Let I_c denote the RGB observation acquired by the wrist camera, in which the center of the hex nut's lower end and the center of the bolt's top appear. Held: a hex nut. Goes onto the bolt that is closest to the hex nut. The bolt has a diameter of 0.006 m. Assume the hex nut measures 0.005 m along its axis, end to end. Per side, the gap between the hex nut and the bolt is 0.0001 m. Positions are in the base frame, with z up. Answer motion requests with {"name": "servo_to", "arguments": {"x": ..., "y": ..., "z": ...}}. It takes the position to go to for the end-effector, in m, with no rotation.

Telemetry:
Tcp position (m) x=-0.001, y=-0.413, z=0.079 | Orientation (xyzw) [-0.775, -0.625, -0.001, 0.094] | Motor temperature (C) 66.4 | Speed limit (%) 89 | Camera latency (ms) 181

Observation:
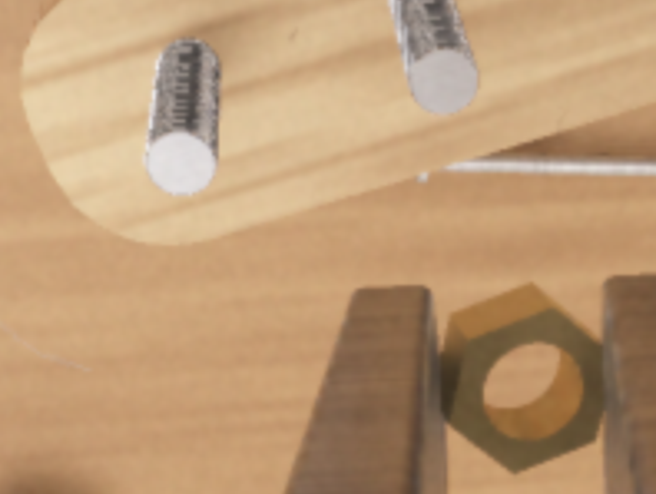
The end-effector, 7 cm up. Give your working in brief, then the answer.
Now at x=-0.001, y=-0.413, z=0.079
Move by x=0.000, y=0.000, z=0.070
x: -0.001 + 0.000 = -0.001
y: -0.413 + 0.000 = -0.413
z: 0.079 + 0.070 = 0.149
=> {"name": "servo_to", "arguments": {"x": -0.001, "y": -0.413, "z": 0.149}}
